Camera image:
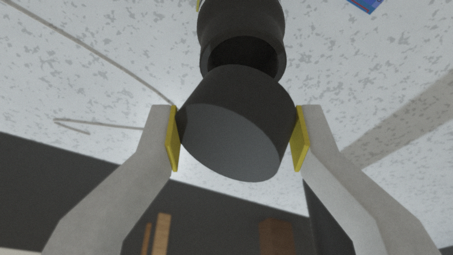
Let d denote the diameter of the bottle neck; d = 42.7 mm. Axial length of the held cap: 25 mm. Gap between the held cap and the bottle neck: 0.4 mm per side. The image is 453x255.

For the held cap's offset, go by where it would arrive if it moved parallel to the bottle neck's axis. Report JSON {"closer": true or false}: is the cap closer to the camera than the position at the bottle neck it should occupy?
{"closer": false}
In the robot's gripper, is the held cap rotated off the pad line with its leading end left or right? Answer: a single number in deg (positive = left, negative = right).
-24
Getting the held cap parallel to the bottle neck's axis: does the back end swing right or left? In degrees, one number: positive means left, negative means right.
-24
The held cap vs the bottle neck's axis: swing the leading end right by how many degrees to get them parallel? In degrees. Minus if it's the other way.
-24
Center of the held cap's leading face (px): x=246, y=107
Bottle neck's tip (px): x=242, y=67
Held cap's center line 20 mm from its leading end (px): x=228, y=138
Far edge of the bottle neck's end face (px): x=244, y=97
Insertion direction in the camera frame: [0.00, -0.77, 0.64]
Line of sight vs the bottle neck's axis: 38°
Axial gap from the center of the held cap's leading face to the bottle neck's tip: 19 mm
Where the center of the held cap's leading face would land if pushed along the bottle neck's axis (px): x=244, y=79
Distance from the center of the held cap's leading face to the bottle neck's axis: 8 mm
